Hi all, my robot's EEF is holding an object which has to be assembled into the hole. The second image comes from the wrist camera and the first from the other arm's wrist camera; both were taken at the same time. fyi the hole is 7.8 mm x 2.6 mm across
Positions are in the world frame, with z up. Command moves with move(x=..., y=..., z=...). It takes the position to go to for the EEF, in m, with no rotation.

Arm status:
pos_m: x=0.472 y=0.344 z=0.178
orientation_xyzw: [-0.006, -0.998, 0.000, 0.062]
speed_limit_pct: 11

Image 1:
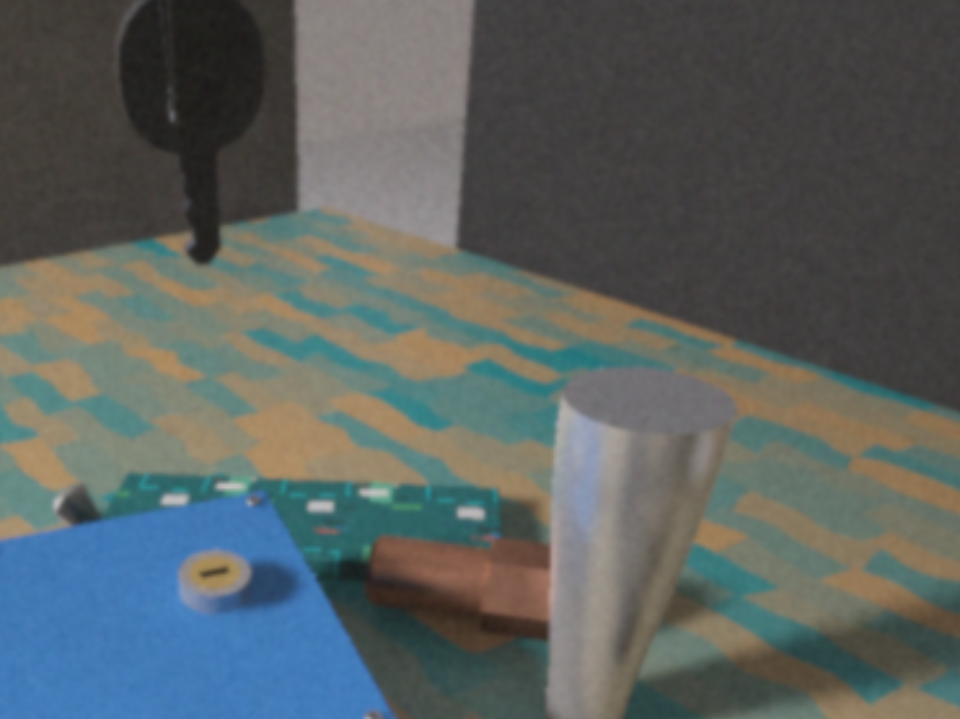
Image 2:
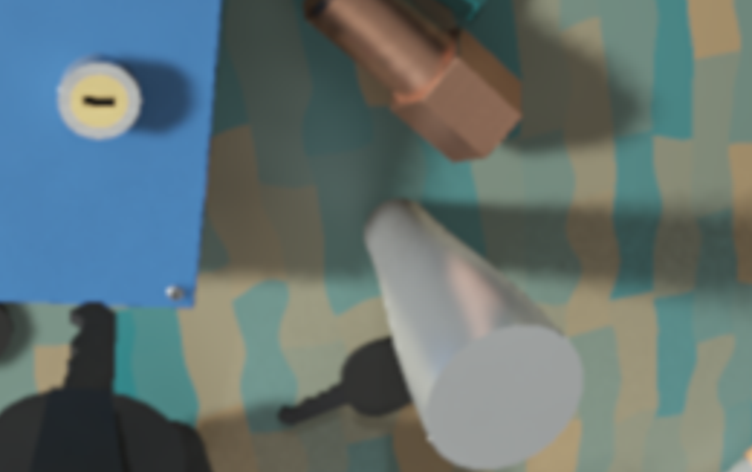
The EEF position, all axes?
x=0.472 y=0.344 z=0.178

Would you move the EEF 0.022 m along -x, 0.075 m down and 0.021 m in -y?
move(x=0.450, y=0.323, z=0.103)
